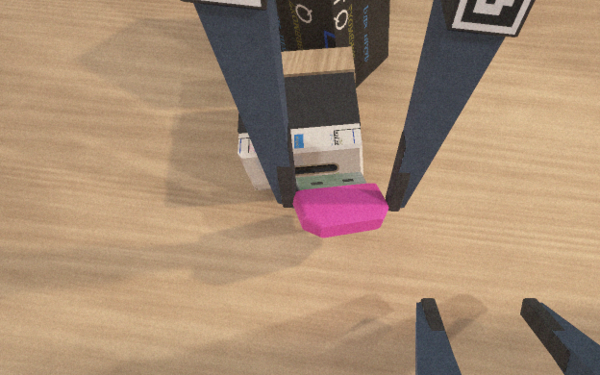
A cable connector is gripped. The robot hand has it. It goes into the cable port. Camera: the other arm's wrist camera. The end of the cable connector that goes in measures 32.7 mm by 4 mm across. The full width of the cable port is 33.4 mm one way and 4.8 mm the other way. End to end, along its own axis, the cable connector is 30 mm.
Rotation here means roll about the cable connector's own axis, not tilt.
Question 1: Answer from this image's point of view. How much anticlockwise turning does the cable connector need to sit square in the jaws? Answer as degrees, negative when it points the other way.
8.0

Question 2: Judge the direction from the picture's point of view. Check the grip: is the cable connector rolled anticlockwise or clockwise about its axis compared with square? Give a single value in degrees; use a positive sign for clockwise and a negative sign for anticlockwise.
8.0

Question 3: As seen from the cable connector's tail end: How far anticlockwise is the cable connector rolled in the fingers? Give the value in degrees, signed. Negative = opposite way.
-8.0
